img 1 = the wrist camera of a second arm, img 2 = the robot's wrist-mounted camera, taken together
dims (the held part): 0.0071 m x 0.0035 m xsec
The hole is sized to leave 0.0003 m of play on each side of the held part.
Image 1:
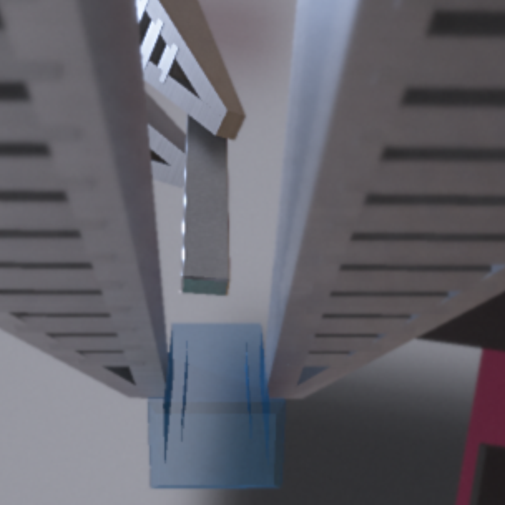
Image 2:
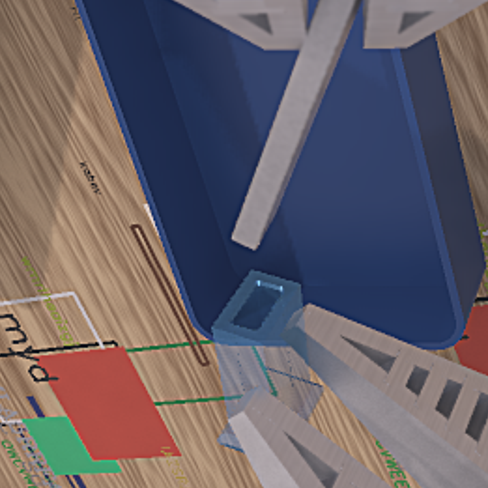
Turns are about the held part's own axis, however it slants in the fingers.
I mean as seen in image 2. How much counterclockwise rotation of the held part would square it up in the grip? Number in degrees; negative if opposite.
20

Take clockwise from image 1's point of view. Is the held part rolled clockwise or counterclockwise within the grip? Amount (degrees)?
Counterclockwise, 20°

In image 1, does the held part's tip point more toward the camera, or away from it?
Toward

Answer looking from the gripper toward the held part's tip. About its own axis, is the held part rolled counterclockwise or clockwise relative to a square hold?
Clockwise

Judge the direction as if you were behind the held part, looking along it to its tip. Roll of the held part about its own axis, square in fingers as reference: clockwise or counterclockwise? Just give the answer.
Clockwise
